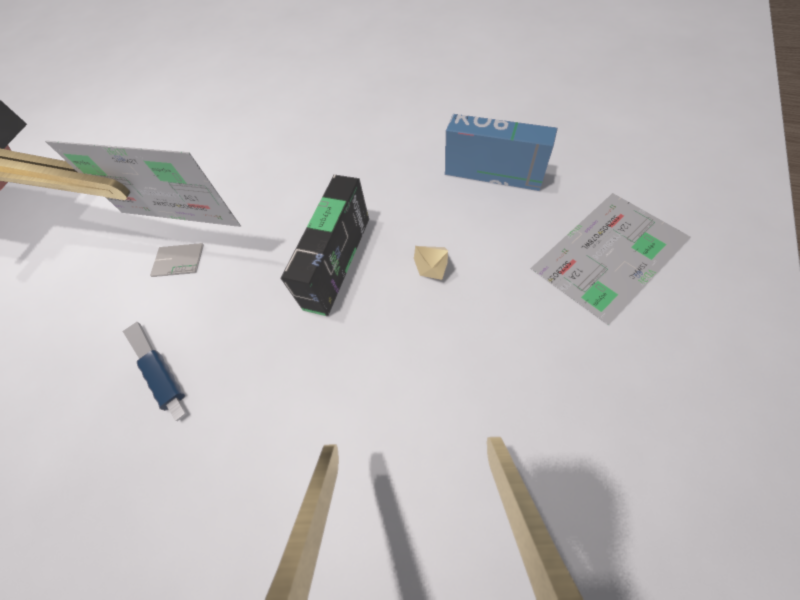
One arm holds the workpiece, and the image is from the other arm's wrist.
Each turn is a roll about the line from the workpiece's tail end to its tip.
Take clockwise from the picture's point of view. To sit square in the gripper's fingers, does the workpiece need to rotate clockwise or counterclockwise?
counterclockwise

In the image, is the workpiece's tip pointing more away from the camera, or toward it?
toward

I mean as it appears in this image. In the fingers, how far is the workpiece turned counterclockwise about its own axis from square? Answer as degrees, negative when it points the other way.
-2

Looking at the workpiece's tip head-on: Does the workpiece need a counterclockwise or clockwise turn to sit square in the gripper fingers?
counterclockwise
